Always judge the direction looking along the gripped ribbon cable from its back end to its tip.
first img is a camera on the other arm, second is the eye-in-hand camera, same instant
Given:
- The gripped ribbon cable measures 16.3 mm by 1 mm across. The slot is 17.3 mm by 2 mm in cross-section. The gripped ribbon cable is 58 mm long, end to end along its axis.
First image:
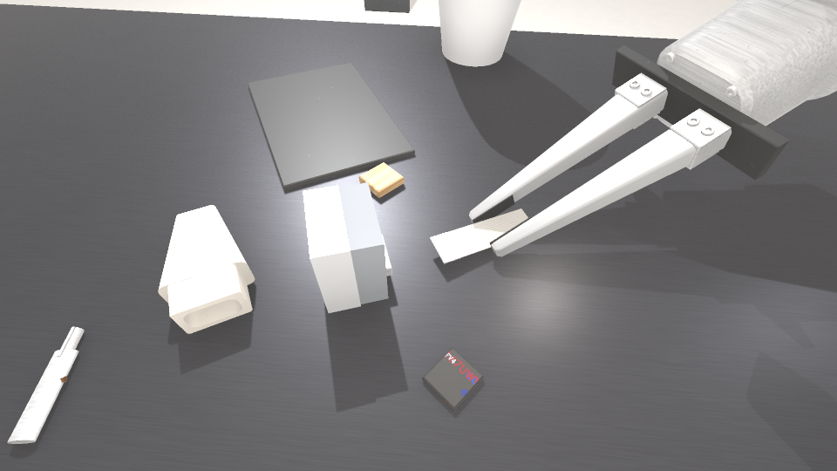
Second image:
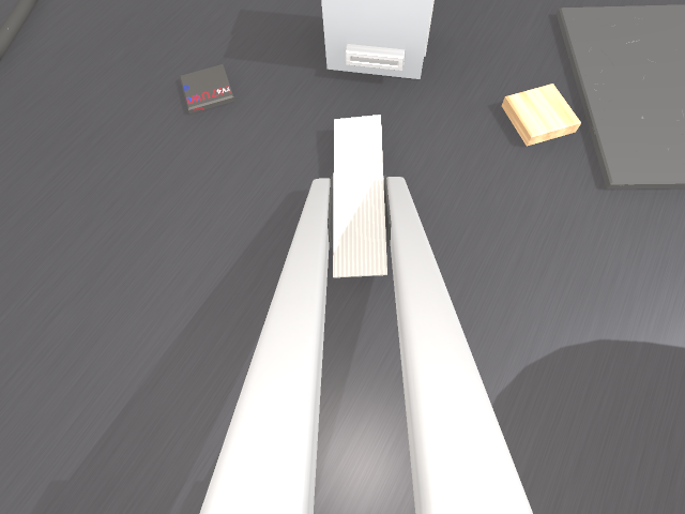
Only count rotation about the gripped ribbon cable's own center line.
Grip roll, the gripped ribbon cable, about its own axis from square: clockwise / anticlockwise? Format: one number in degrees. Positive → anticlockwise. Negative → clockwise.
6

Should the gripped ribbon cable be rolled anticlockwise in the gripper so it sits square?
No
